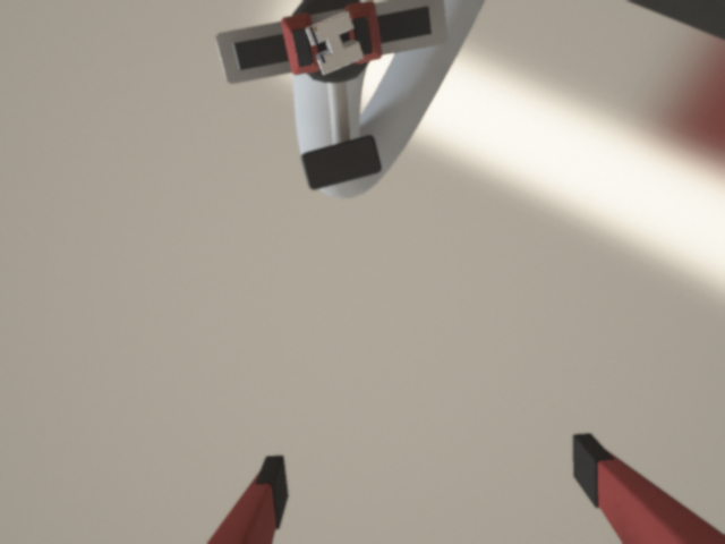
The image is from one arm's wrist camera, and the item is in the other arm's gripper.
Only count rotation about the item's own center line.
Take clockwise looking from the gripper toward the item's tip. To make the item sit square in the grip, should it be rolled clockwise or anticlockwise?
Anticlockwise
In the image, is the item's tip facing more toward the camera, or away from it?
Toward
